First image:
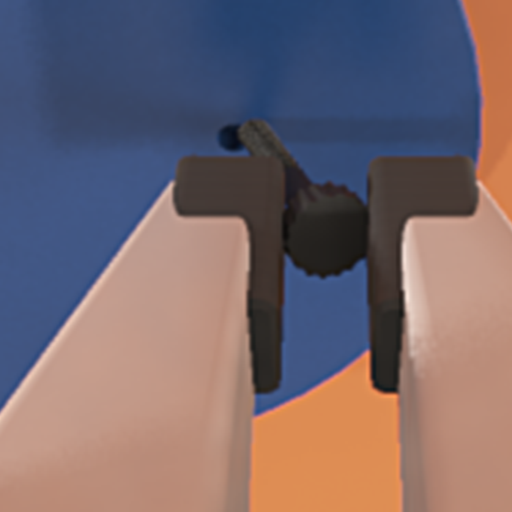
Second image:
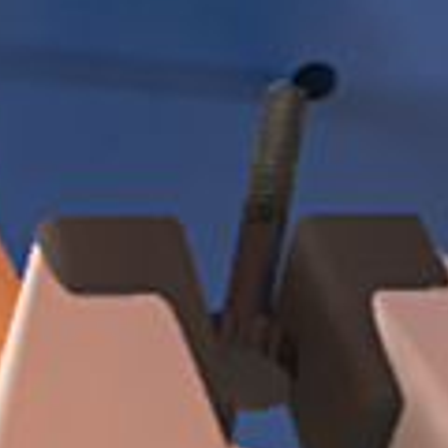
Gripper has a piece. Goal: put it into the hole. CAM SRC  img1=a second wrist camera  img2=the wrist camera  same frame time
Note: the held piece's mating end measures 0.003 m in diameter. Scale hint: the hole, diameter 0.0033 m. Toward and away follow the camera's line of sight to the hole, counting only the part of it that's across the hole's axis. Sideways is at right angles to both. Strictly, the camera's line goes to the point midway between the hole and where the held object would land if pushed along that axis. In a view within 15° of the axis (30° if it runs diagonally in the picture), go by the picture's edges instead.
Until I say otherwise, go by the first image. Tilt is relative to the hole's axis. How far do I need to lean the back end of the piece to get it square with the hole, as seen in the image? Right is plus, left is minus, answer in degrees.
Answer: -14°
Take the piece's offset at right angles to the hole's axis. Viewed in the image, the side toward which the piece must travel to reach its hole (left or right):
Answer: Left
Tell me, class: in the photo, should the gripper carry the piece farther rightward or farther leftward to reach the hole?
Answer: It should carry it farther leftward.
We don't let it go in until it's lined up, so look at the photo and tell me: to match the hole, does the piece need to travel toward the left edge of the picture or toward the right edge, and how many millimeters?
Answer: Toward the left edge, 1.9 mm
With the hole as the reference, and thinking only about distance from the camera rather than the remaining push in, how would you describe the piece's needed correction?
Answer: Further from the camera
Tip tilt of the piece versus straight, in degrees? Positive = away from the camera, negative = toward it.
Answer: +13°
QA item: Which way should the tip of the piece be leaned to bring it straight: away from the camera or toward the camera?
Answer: The tip should be leaned 13° toward the camera.
